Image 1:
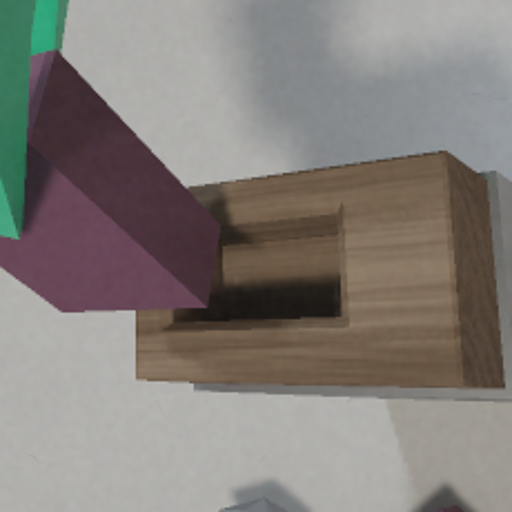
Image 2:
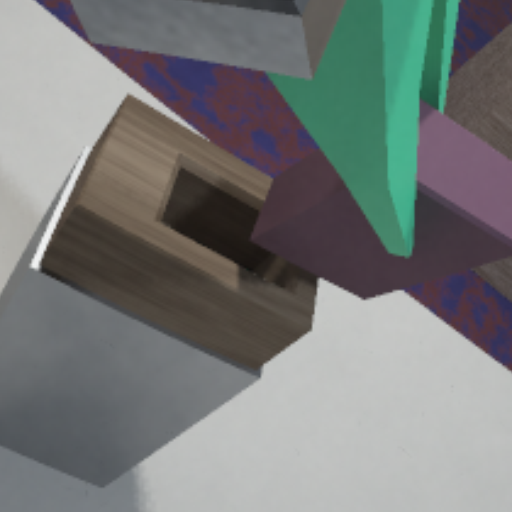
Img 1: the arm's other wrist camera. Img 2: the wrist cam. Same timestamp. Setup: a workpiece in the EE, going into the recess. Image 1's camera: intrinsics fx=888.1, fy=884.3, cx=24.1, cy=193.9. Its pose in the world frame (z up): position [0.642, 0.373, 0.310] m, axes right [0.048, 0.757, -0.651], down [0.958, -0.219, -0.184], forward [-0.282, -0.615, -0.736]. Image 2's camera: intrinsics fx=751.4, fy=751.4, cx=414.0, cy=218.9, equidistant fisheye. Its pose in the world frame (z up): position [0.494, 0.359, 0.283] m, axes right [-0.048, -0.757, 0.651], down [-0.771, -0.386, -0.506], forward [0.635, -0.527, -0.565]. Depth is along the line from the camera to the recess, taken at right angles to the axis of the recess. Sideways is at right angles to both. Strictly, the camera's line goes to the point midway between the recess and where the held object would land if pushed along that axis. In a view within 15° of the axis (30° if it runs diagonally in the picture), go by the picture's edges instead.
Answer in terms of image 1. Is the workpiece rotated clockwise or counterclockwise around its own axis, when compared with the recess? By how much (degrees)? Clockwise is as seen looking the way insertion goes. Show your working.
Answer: Across its tip, its midline runs from (133, 307) to (147, 239)
Matched to the recess, that would run from (133, 307) to (147, 239)
So it's rolled about 0°
=> 0°
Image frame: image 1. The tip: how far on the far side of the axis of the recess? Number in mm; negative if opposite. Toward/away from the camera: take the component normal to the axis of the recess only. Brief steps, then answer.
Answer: Image 1: tip at (140, 272), recess at (245, 269)
Image 2: tip at (317, 240), recess at (236, 223)
Let g be the gap along the axis, d the offset away from image 1's camera, and s the offset downward in image 1
s ≈ 5.3 mm
In image 1 it looks 19.6 mm out along the axis: 0.47 g + 0.88 d - 0.03 s = 19.6
In image 2 it looks 11.1 mm out along the axis: 0.71 g + 0.09 d + 0.7 s = 11.1
Solving: g = 8.1 mm, d = 18.1 mm
=> +18.1
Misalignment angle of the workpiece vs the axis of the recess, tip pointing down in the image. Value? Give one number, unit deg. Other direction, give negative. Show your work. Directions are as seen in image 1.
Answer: Tip at (140, 272)
30 mm back along its center line: (56, 198)
If it were straight, that would be at (46, 252)
The difference has a component of 55.3 px up in the image
At about 5.6 px/mm, that's 55.3 / 5.6 = 9.9 mm
Its tail end leans asin(9.9 / 30) = 19° that way, so its tip points down in the image
=> +19
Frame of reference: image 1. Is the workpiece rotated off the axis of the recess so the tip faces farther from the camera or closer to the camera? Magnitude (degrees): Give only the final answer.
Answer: 4° closer
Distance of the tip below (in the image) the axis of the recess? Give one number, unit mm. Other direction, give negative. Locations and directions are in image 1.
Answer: +5.3
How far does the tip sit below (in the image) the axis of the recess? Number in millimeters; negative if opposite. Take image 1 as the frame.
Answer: +5.3
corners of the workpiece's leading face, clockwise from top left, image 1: (85, 244), (217, 232), (205, 305), (69, 310)
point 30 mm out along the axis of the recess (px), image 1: (163, 248)
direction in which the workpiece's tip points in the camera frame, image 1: [0.59, 0.50, 0.63]
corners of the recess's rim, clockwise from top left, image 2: (183, 161), (300, 227), (289, 285), (163, 218)
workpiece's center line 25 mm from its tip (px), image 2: (372, 216)
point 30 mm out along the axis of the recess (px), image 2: (304, 154)
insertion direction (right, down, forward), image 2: [-0.65, 0.51, 0.57]
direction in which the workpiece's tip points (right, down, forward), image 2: [-0.59, 0.24, 0.77]
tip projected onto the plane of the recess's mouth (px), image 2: (299, 256)
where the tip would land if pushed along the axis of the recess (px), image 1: (162, 277)
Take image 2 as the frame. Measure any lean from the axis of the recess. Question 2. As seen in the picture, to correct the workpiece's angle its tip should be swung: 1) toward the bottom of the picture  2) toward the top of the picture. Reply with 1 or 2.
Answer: 1
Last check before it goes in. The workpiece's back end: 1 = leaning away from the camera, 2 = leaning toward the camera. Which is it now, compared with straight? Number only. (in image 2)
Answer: 2
